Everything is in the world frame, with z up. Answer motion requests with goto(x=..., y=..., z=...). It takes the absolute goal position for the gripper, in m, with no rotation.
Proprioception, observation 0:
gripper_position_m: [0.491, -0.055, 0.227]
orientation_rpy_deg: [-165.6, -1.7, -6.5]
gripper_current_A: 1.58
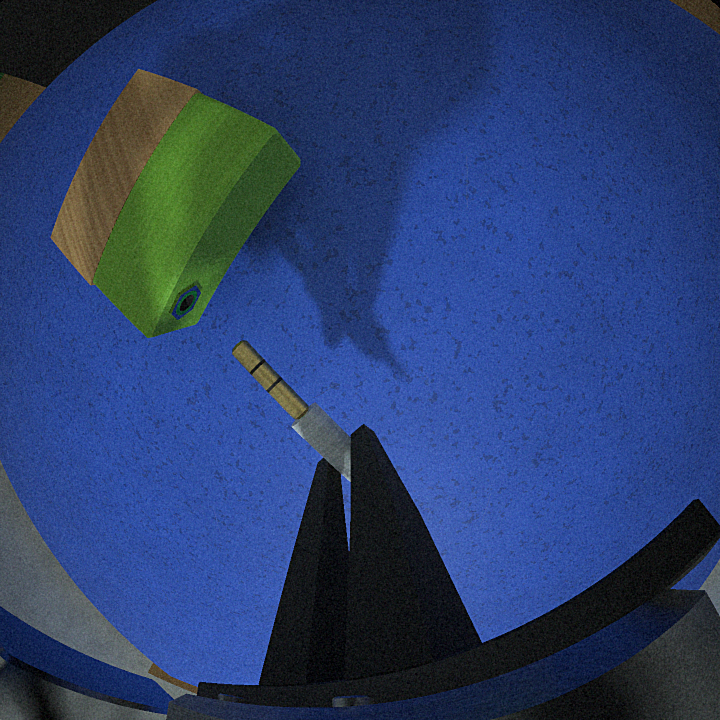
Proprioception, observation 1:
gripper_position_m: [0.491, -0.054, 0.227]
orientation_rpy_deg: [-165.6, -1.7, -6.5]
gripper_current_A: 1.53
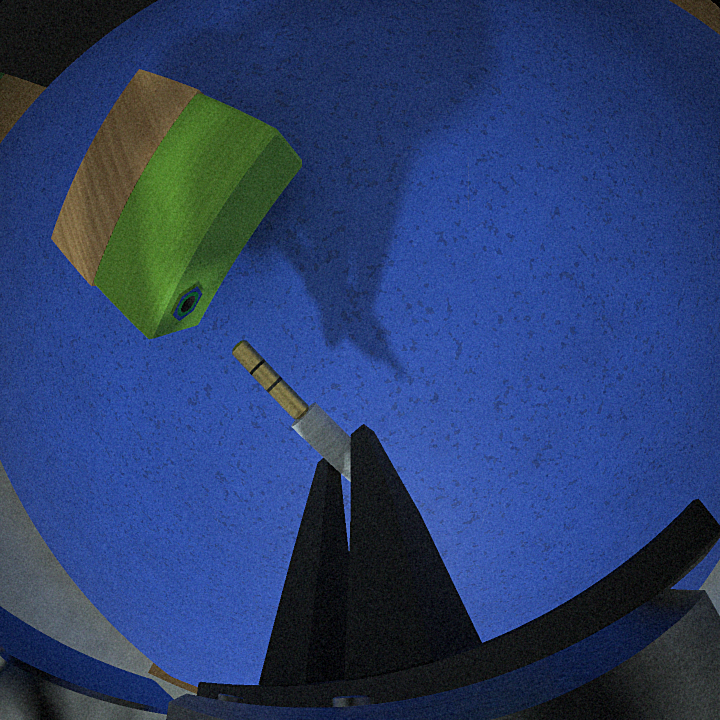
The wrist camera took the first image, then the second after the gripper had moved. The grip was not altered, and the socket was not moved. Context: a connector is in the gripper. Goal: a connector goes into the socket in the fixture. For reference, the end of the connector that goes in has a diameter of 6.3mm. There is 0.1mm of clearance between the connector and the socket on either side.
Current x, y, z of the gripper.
[0.491, -0.054, 0.227]
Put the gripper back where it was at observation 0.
goto(x=0.491, y=-0.055, z=0.227)
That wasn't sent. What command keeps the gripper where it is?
goto(x=0.491, y=-0.054, z=0.227)
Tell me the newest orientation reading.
[-165.6, -1.7, -6.5]
